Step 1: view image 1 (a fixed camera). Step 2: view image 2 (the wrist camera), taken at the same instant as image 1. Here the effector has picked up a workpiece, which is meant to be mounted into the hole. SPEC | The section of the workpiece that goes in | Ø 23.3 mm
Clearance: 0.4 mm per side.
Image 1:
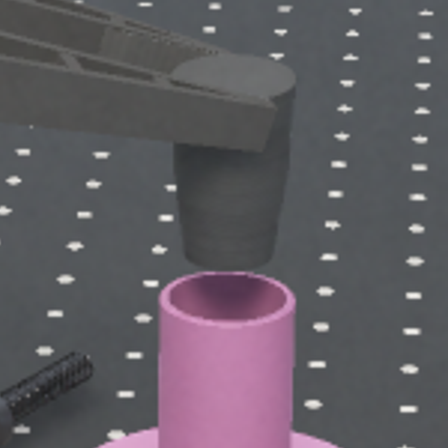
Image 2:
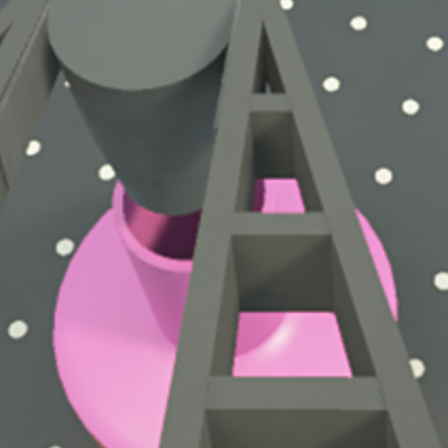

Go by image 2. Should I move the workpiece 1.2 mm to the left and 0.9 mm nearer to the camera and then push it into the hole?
Not yet. That move goes the wrong way. Tilt the workpiece's tail end 2.0° to the left, pivoting on its leading end. Shift the workpiece 1.2 mm to the right and 0.9 mm nearer to the camera. Then guide it straight in.
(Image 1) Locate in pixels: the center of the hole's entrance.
(227, 297)
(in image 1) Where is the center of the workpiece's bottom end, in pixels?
(228, 252)
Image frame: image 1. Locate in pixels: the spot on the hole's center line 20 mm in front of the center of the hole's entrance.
(229, 206)
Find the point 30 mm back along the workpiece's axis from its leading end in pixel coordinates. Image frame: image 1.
(232, 116)
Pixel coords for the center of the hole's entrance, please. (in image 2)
(194, 195)
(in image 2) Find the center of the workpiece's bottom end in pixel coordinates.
(177, 164)
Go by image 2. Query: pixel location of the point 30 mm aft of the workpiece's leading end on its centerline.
(152, 51)
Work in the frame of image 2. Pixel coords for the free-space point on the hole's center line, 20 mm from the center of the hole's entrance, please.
(175, 130)
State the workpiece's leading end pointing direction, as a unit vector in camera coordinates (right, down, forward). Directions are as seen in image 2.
[0.00, 0.59, 0.81]
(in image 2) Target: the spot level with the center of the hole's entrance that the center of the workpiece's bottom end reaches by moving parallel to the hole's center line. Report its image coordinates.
(185, 192)
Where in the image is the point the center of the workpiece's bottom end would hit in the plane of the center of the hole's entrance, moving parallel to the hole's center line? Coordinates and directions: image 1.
(227, 294)
